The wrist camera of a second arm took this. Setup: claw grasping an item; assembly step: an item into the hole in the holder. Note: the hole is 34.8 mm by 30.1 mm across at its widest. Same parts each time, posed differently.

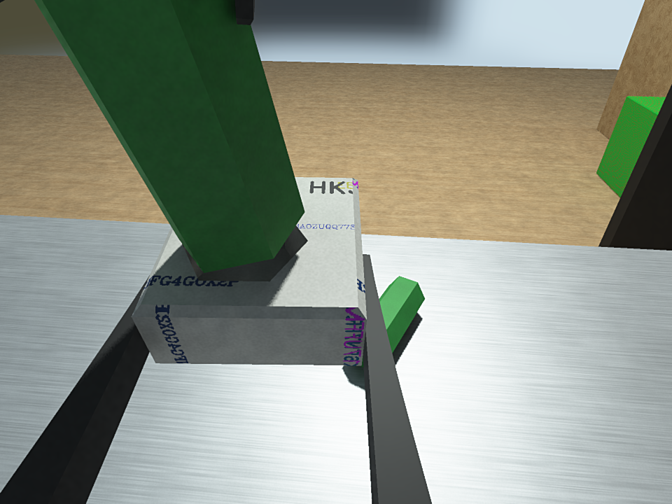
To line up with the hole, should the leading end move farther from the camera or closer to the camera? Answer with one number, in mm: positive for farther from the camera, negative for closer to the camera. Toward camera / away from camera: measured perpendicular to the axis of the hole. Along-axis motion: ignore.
0.1
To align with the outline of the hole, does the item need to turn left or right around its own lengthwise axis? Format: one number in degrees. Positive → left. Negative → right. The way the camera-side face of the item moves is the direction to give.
7
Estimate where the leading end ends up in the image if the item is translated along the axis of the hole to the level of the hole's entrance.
(244, 240)
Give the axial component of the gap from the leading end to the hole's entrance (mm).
5.2 mm

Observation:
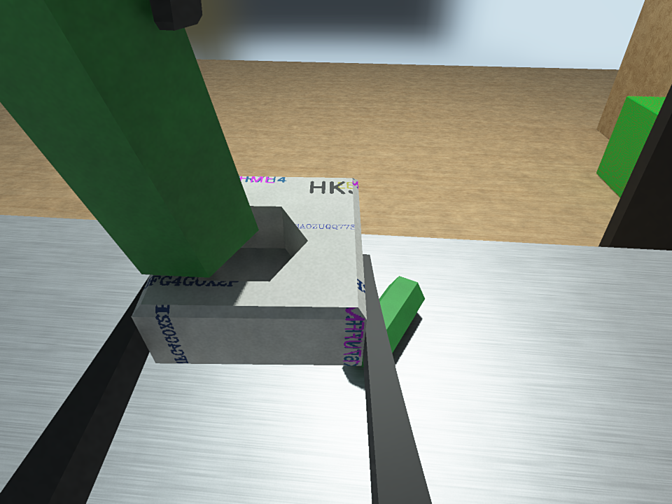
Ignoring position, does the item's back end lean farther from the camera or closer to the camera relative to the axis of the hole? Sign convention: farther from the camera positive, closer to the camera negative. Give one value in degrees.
-6
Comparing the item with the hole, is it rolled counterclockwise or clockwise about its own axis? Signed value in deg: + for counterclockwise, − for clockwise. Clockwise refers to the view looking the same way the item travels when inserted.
-7
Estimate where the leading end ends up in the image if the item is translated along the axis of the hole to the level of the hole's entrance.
(199, 244)
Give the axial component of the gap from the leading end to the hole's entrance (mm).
5.9 mm

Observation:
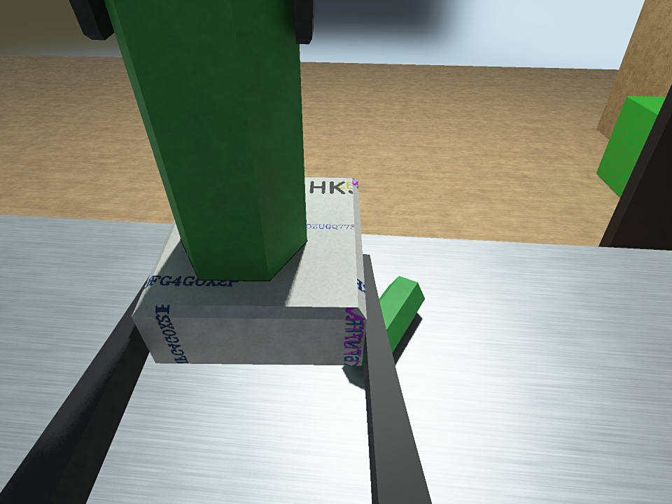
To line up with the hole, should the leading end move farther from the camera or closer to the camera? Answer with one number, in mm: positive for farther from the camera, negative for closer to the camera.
0.0
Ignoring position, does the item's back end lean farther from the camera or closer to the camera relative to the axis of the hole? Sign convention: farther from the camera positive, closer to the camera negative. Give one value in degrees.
0
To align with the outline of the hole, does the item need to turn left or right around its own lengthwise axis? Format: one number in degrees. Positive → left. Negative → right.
0
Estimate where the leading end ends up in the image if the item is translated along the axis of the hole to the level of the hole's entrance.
(244, 239)
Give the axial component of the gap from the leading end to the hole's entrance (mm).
0.1 mm
